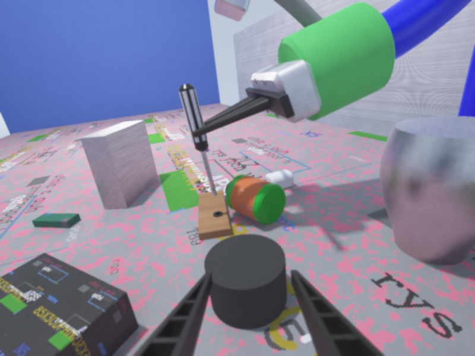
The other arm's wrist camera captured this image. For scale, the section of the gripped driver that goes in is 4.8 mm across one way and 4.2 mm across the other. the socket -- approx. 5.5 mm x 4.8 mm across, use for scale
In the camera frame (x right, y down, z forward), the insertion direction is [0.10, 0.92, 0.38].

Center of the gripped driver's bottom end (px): [214, 195]
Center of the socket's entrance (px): [217, 213]
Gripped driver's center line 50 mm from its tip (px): [202, 148]
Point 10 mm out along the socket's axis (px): [216, 204]
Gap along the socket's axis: 20.4 mm
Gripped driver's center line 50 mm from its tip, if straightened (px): [207, 147]
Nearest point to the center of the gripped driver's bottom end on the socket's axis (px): [215, 195]
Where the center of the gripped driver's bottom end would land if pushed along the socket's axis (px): [217, 213]

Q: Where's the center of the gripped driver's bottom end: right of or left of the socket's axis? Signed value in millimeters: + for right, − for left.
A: -0.2

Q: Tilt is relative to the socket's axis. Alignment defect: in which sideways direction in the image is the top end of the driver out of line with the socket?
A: Left

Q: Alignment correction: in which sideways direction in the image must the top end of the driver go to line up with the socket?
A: Right
